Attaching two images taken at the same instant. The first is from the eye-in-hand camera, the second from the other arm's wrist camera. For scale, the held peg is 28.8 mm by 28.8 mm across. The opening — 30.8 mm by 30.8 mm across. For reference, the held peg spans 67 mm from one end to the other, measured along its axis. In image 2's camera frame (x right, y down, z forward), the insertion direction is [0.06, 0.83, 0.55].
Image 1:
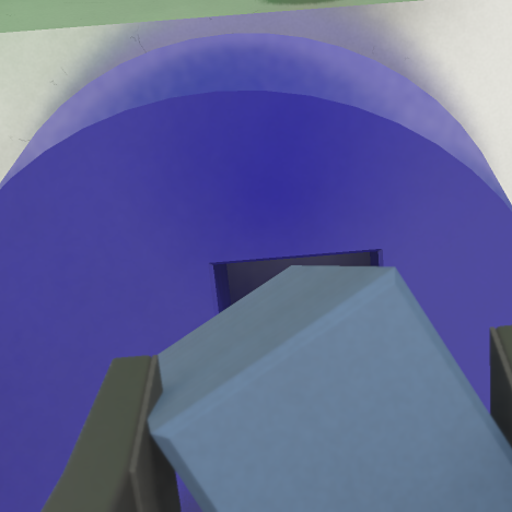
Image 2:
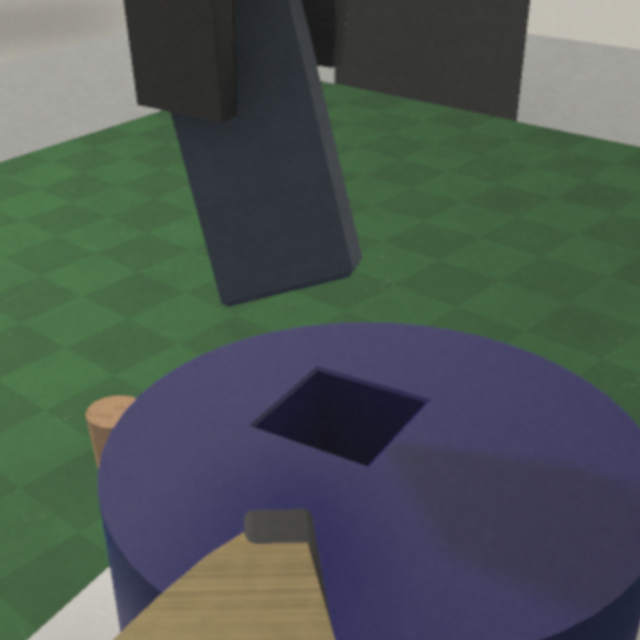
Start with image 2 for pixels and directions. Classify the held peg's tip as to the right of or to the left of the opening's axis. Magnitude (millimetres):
10.3 mm left
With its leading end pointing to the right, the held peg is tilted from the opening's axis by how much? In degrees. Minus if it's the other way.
14
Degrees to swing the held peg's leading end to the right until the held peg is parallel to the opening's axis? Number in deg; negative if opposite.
-14
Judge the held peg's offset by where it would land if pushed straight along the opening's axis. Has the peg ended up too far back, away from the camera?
No
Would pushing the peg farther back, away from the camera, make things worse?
No
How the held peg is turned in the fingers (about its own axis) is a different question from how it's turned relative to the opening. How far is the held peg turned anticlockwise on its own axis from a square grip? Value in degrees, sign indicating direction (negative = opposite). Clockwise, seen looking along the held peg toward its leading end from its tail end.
29
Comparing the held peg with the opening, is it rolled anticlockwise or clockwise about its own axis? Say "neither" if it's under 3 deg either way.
anticlockwise
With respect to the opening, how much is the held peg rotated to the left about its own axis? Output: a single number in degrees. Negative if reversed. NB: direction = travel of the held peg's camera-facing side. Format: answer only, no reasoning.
-26
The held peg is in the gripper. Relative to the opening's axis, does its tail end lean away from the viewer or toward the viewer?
away
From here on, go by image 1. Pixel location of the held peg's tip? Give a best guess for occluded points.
(264, 391)
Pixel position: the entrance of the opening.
(302, 333)
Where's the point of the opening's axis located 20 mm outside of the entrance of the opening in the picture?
(304, 386)
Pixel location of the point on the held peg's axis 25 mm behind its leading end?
(289, 412)
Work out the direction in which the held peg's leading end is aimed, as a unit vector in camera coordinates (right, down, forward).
[-0.20, 0.04, 0.98]
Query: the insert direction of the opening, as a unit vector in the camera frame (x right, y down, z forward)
[-0.05, -0.36, 0.93]
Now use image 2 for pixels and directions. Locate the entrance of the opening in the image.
(340, 412)
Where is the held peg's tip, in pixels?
(296, 285)
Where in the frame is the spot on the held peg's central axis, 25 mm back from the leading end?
(268, 174)
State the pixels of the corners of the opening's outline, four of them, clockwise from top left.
(253, 425), (318, 367), (426, 399), (367, 464)
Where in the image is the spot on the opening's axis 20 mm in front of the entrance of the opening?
(341, 340)
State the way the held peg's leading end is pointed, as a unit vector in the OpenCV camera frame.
[0.26, 0.95, 0.19]
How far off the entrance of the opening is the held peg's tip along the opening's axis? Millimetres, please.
34.9 mm
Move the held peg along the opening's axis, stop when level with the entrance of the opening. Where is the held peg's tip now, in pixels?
(298, 414)
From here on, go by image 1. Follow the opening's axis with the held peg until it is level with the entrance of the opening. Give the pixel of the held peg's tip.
(266, 296)
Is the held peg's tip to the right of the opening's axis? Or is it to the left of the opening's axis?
left
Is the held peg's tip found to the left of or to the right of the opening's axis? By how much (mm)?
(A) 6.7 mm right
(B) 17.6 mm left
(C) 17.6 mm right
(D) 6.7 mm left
D
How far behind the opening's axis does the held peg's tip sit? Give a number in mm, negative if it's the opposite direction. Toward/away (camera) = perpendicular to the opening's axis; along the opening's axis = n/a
-7.9
